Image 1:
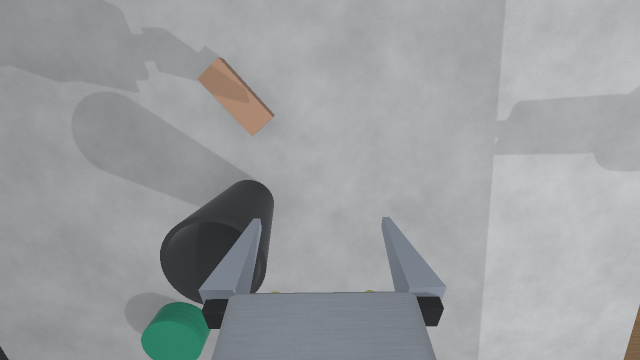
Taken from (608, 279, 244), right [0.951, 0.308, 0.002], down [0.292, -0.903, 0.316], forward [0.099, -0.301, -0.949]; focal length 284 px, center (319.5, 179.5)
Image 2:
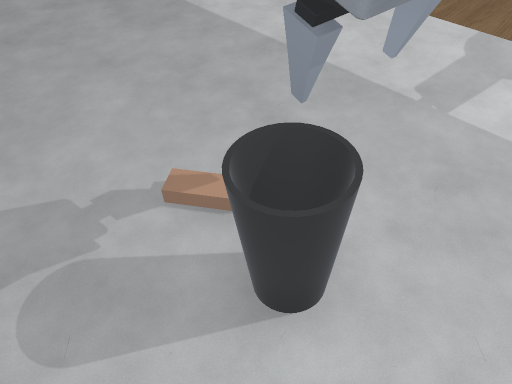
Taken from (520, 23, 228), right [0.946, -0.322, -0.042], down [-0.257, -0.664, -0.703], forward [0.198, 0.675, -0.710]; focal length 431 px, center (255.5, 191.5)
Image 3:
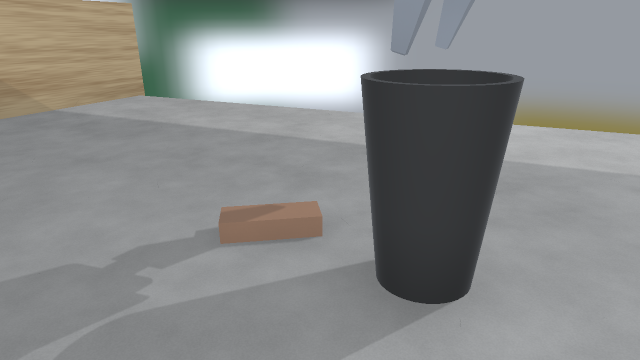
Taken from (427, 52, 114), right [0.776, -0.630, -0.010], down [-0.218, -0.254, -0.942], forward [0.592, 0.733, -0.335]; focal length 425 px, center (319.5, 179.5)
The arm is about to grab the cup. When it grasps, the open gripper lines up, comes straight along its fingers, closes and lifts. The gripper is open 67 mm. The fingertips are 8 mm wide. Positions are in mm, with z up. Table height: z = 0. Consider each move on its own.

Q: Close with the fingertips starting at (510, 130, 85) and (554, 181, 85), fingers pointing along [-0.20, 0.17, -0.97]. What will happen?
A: A finger hits the cup on the way in.

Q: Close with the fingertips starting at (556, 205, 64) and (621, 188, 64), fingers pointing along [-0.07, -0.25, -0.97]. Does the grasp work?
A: No
